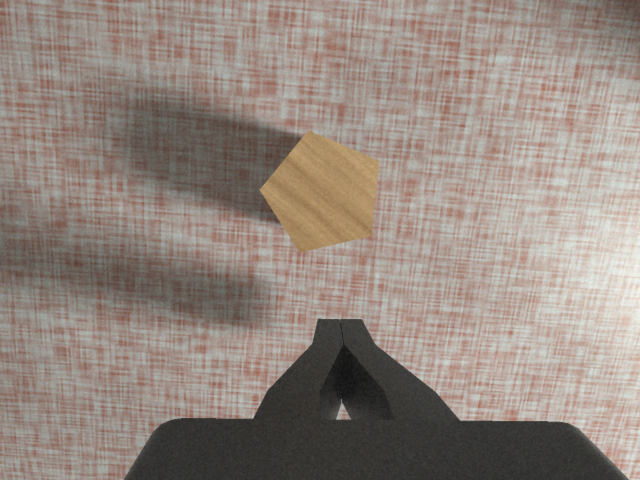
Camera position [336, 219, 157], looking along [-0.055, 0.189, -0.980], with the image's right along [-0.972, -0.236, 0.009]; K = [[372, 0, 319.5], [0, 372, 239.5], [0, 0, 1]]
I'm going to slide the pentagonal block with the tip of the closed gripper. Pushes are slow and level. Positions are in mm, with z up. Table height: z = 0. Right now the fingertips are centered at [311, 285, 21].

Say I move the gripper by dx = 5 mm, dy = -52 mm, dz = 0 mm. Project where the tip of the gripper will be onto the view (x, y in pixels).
[361, 214]

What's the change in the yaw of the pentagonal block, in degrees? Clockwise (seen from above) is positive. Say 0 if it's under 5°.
-20
